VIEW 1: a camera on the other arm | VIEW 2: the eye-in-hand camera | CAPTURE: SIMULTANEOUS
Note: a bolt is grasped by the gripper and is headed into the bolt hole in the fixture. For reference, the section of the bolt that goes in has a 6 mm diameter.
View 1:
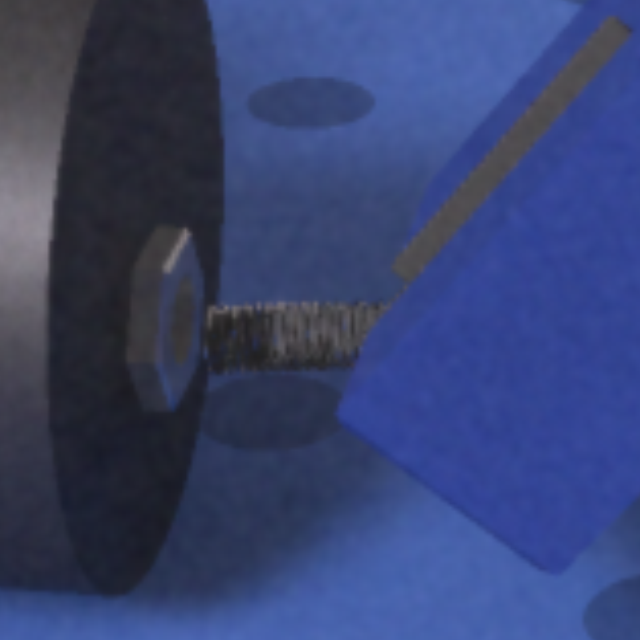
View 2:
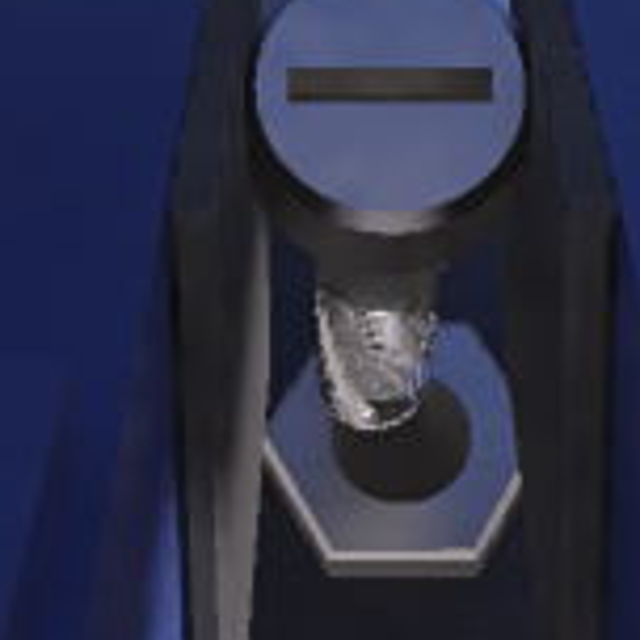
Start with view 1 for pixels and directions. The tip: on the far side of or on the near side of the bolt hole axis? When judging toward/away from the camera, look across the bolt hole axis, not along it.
Far side
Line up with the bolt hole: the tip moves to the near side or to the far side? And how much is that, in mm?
2.5 mm to the near side
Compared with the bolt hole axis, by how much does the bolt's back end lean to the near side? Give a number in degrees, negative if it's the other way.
4.6
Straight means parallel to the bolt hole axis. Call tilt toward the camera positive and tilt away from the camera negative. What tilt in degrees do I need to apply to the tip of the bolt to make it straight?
+4.6°
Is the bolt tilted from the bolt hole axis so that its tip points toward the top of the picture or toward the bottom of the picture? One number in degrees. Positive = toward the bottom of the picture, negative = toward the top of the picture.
5.7
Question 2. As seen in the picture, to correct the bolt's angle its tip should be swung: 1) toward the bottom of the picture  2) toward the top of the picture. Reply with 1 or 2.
2
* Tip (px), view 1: (213, 339)
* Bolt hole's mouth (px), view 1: (183, 320)
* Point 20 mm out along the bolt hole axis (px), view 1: (422, 337)
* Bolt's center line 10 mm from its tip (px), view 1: (329, 336)
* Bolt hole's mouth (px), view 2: (401, 435)
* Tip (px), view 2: (372, 376)
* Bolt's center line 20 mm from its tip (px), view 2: (379, 250)
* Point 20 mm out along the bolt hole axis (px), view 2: (403, 268)
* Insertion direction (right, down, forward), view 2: [0.03, 0.57, 0.82]
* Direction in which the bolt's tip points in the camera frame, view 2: [0.01, 0.46, 0.89]
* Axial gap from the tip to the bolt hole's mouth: 2.0 mm
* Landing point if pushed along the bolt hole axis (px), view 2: (372, 391)
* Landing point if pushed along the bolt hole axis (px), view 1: (189, 338)
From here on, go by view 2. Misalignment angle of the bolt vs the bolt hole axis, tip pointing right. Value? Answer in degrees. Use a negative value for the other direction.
-1.3
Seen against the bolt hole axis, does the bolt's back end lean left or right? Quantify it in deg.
1.3 degrees right
